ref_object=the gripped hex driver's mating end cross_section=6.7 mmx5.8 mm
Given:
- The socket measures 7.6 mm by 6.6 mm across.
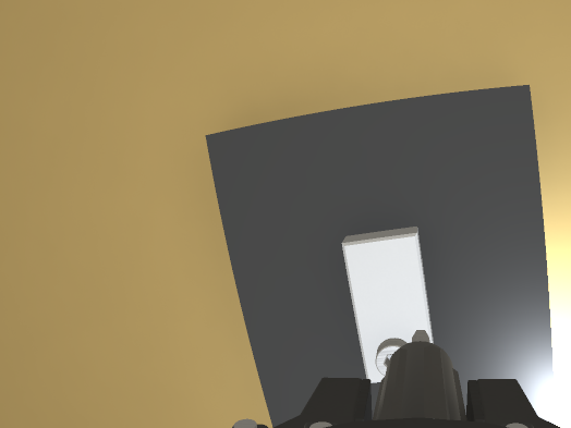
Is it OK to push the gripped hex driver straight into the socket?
No. Tilt the gripped hex driver's back end 8 degrees farther from the camera, pivoting on its tip. Roll it 8 degrees counterclockwise, as seen from its back end. Shift the gripped hex driver 10 mm left and 15 mm farther from the camera. Then push it straight in.
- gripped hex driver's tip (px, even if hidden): [420, 337]
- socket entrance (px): [393, 362]
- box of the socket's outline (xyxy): [384, 354, 402, 370]
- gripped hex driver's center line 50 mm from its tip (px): [420, 379]
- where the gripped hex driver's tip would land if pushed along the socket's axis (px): [420, 329]
